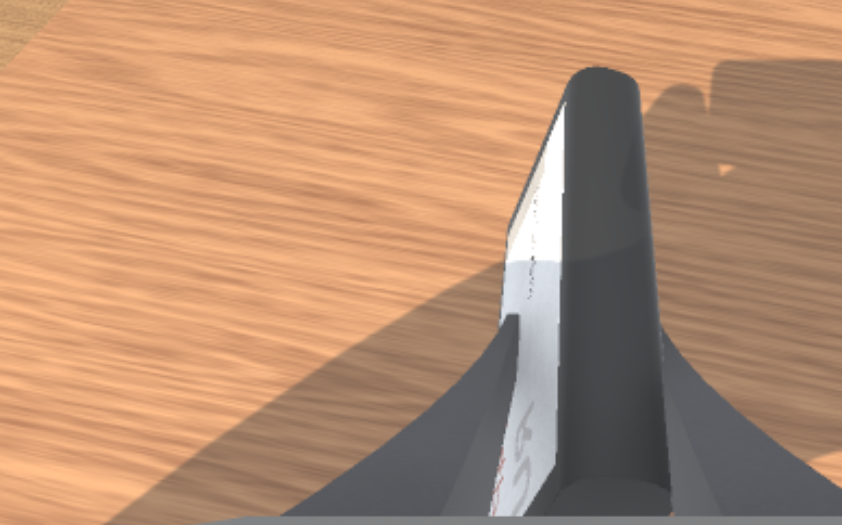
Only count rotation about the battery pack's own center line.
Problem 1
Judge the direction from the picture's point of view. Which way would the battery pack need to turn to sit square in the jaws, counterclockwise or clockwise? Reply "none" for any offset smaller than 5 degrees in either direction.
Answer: counterclockwise

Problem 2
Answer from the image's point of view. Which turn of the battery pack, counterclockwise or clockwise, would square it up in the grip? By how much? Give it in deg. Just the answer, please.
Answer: counterclockwise, 19 degrees

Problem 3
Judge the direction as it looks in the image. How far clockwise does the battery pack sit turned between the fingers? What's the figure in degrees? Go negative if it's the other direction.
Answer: 19
